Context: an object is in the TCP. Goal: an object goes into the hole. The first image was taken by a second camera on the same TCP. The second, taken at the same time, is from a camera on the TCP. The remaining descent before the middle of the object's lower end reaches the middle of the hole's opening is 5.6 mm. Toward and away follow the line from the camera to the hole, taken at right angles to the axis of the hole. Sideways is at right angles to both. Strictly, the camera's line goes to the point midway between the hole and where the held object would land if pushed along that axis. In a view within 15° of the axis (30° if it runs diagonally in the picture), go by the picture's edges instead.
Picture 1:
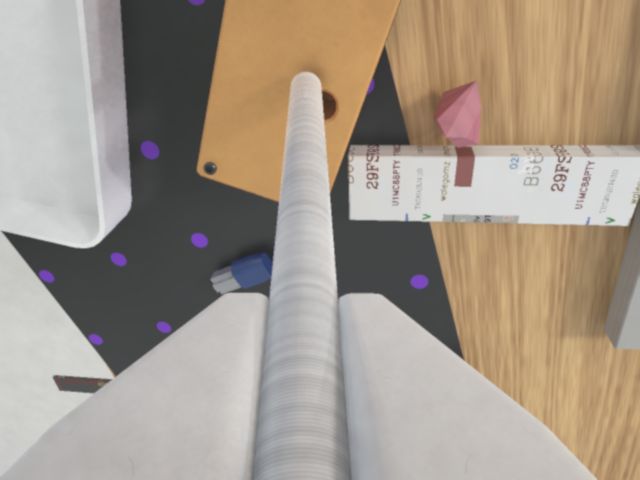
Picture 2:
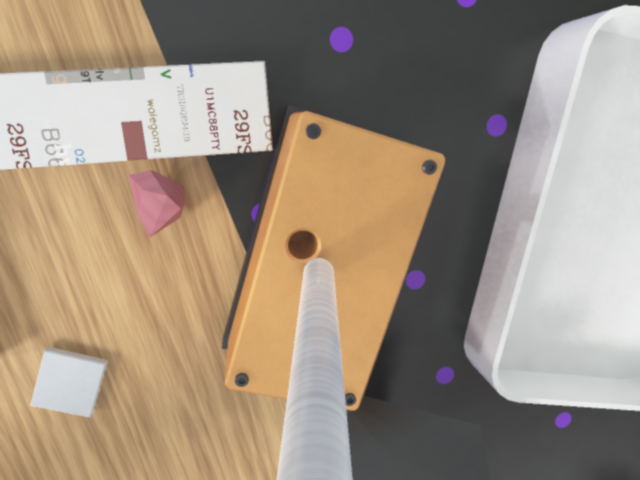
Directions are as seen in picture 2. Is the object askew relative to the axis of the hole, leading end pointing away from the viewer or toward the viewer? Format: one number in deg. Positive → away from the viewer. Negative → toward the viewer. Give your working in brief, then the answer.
Leading end at [318, 272]
50 mm back along its center line: [317, 334]
If it were straight, that would be at [350, 339]
The difference has a component of 17.6 px toward the viewer
At about 3.84 px/mm, that's 17.6 / 3.84 = 4.6 mm
Its tail end leans asin(4.6 / 50) = 5° that way, so its leading end points away from the viewer
Final answer: 5

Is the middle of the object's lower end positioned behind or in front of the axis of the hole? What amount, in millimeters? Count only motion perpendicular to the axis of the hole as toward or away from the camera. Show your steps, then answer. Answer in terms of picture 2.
Picture 2: leading end at [318, 272], hole at [303, 245]
Picture 1: leading end at [306, 87], hole at [321, 106]
Let g be the gap along the axis, d the offset away from picture 2's camera, and s the offset to the right in picture 2
s ≈ 1.0 mm
In picture 2 it looks 10.3 mm out along the axis: 0.29 g + 0.96 d - 0.01 s = 10.3
In picture 1 it looks -3.6 mm out along the axis: 0.32 g - 0.66 d + 0.68 s = -3.6
Solving: g = 5.4 mm, d = 9.1 mm
Final answer: Behind, 9.1 mm

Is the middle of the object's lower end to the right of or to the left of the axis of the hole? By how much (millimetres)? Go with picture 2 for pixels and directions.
Right, 1.0 mm

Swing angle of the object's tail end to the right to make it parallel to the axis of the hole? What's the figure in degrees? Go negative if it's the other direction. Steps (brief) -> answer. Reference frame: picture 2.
Leading end at [318, 272]
50 mm back along its center line: [317, 334]
If it were straight, that would be at [350, 339]
The difference has a component of 27.7 px to the left
At about 4.28 px/mm, that's 27.7 / 4.28 = 6.5 mm
Its tail end leans asin(6.5 / 50) = 7° that way, so its leading end points to the right
Final answer: 7
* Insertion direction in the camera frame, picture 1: [0.13, -0.54, 0.83]
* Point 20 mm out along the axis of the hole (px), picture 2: [311, 263]
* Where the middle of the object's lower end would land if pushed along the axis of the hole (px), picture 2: [316, 267]
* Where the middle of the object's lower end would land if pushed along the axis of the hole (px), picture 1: [308, 83]

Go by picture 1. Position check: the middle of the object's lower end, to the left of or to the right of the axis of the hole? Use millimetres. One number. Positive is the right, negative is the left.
-7.7

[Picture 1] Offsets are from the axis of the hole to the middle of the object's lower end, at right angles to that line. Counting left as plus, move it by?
-7.7 mm
